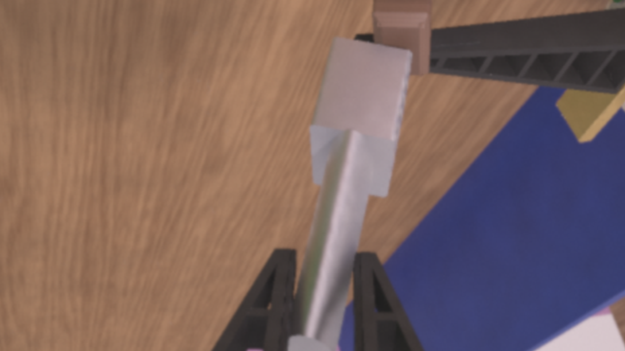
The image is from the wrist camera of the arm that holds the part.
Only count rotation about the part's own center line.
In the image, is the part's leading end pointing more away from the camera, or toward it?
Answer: away
